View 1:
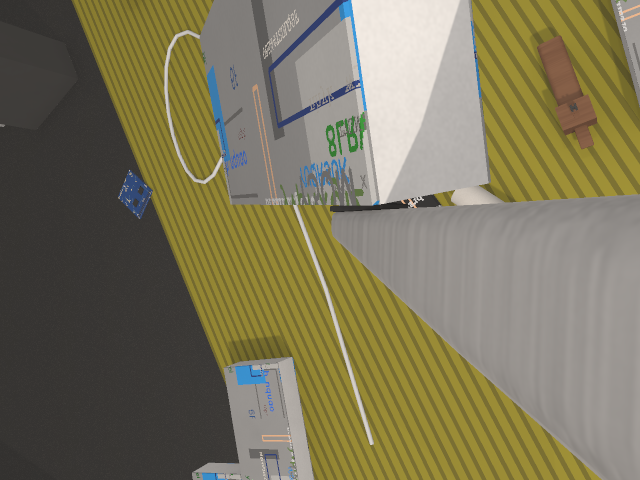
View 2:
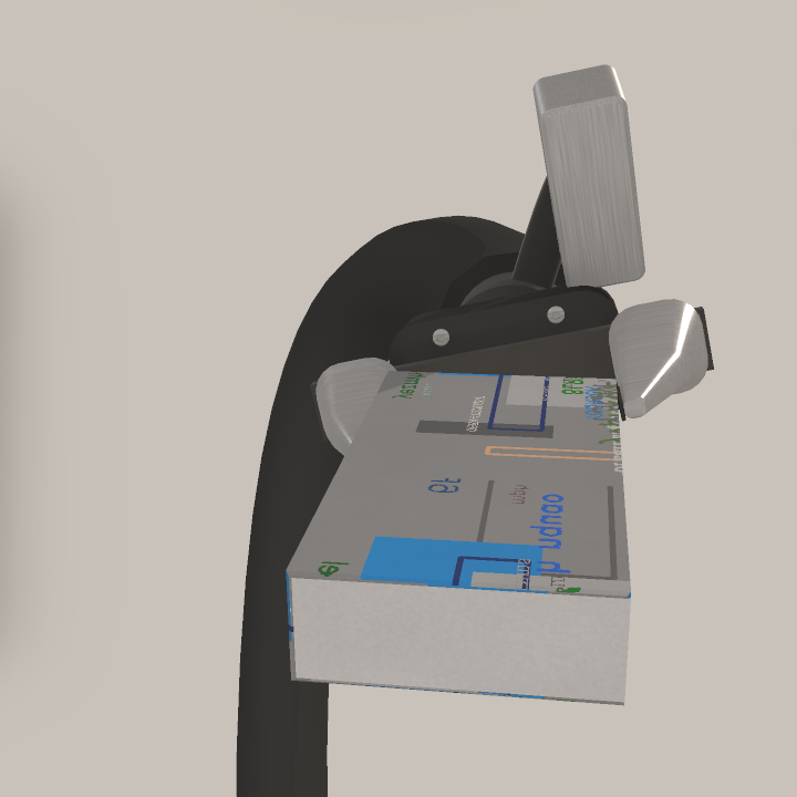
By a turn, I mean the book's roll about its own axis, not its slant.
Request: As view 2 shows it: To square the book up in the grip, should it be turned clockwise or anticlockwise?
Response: anticlockwise
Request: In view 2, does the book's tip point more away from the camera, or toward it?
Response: toward
